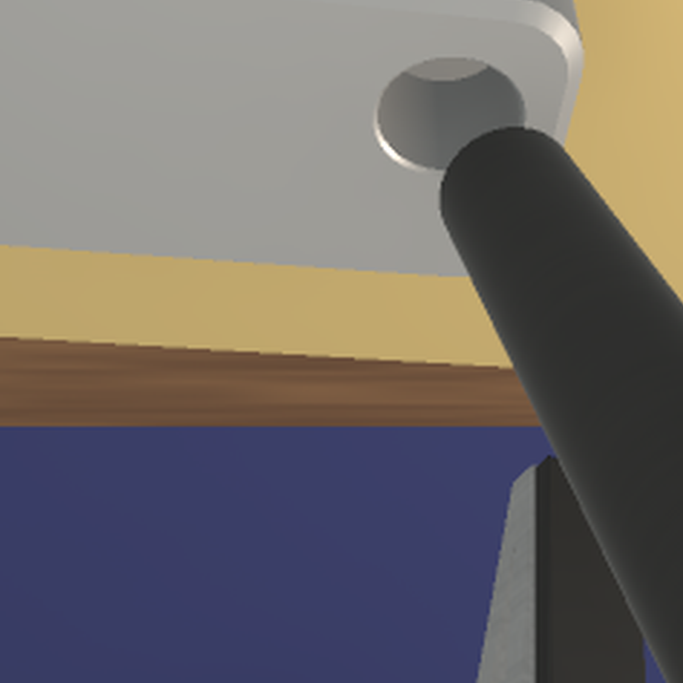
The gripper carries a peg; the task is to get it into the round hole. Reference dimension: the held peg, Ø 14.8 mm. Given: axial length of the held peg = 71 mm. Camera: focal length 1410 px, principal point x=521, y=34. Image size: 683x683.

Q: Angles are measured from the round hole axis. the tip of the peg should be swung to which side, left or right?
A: right
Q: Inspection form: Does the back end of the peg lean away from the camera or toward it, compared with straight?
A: The back end leans 18° toward the camera.
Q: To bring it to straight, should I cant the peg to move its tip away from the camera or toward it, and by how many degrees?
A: Tip toward the camera, 18°
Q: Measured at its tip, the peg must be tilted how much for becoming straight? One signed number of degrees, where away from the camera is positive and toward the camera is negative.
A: -18°
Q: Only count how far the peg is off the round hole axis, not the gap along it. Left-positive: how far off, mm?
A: -6 mm
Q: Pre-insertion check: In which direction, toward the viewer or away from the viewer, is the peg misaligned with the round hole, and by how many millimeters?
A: Away from the viewer, 6 mm
